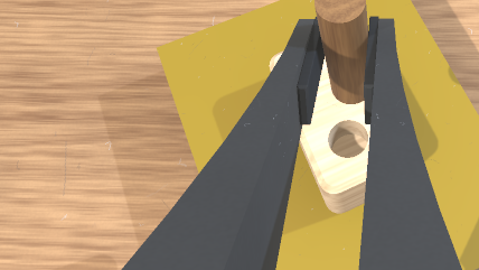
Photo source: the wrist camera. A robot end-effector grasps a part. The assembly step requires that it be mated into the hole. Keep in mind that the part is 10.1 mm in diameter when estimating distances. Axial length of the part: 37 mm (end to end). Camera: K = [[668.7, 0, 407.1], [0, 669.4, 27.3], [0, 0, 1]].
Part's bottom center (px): (351, 85)
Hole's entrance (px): (348, 138)
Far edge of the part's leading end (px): (348, 67)
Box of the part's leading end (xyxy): [331, 67, 372, 104]
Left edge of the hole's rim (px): (328, 142)
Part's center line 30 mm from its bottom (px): (342, 19)
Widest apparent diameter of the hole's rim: 41 px
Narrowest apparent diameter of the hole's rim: 37 px
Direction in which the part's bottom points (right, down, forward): [-0.01, 0.52, 0.85]
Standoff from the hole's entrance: 30 mm
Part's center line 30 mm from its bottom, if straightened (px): (342, 19)
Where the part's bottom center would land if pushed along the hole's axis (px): (358, 133)
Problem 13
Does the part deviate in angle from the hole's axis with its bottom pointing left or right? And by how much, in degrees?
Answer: 0°
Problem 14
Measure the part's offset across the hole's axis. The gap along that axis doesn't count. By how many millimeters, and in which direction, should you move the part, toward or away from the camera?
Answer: 1 mm toward the camera
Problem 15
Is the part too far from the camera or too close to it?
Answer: Too far from the camera, by 1 mm.
